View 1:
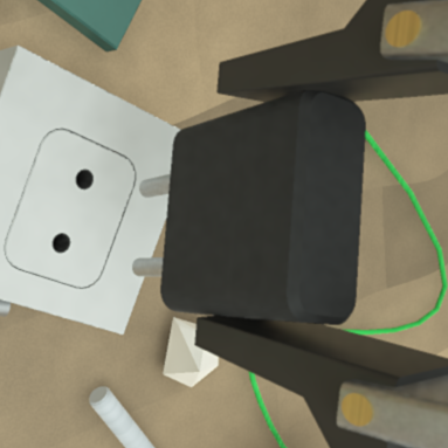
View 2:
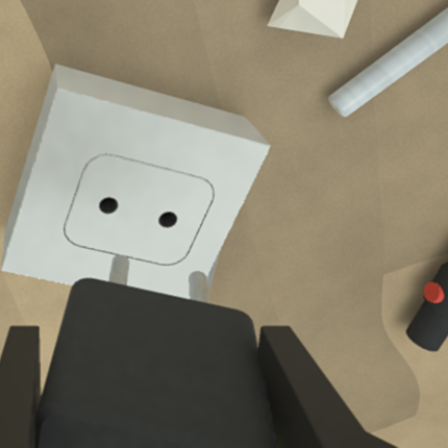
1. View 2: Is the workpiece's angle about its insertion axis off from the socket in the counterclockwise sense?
Yes.
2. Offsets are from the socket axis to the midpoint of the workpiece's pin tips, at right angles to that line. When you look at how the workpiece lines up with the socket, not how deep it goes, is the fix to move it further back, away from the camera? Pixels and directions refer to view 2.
Yes
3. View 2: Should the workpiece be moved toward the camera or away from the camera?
away from the camera
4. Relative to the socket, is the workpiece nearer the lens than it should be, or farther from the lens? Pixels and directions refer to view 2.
Nearer
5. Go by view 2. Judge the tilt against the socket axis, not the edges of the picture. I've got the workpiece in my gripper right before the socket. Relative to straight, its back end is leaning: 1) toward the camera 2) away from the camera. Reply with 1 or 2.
1
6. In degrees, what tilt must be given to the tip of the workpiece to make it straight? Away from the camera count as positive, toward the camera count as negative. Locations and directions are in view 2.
-6°
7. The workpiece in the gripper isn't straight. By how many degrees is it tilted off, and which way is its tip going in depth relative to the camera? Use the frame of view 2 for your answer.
6°, tip away from the camera
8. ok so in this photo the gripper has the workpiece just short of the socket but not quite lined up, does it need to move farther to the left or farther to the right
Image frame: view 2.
farther to the left
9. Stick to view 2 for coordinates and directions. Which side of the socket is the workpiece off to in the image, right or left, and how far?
Right, 1 mm
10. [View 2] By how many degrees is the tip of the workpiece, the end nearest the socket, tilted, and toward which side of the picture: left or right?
11° to the right
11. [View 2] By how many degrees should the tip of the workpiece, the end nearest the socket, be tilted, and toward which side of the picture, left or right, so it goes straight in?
11° to the left
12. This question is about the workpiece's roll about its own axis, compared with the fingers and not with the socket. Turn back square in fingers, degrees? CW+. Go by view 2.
-8°
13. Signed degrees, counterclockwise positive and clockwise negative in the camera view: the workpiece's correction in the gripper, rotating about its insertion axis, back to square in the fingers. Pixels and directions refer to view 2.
8°
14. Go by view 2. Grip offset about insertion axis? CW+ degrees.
+8°
